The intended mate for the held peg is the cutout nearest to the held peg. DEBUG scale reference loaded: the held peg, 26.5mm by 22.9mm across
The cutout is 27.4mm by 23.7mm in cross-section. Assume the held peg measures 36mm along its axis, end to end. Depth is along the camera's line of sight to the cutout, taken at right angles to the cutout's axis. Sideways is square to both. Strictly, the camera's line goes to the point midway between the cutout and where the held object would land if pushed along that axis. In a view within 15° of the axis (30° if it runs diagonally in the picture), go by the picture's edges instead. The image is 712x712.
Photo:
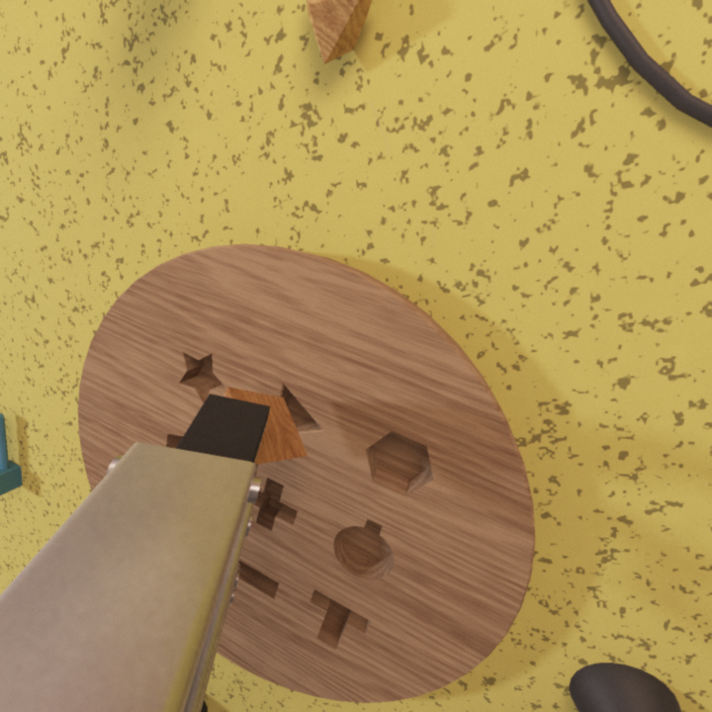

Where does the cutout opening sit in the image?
(291, 416)

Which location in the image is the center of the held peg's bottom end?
(281, 434)

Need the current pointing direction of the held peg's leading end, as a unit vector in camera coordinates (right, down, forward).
[0.31, 0.25, 0.92]

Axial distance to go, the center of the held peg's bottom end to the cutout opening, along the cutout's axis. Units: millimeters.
15.2 mm

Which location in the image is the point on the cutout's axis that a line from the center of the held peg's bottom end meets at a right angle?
(274, 432)

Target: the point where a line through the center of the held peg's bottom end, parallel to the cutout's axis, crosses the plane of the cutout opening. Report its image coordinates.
(298, 419)

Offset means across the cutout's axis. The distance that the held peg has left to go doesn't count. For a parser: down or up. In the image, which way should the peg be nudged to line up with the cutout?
up

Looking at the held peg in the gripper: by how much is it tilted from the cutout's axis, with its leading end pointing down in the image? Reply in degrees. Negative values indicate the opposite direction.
+21

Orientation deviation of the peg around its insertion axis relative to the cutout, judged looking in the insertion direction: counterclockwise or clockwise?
clockwise

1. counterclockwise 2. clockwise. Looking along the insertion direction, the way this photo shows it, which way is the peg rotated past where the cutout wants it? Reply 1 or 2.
2
